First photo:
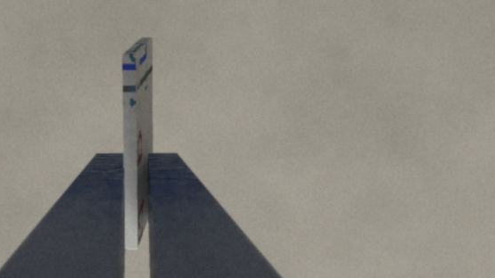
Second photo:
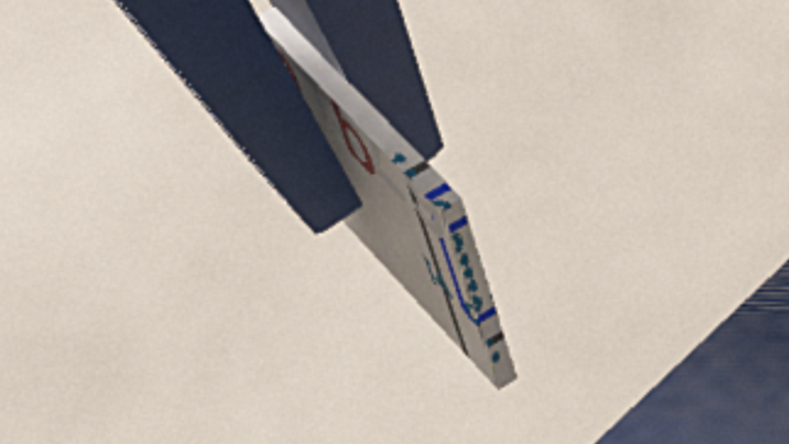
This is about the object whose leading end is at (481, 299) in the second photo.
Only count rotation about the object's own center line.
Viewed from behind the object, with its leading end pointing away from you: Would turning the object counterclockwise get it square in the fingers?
No
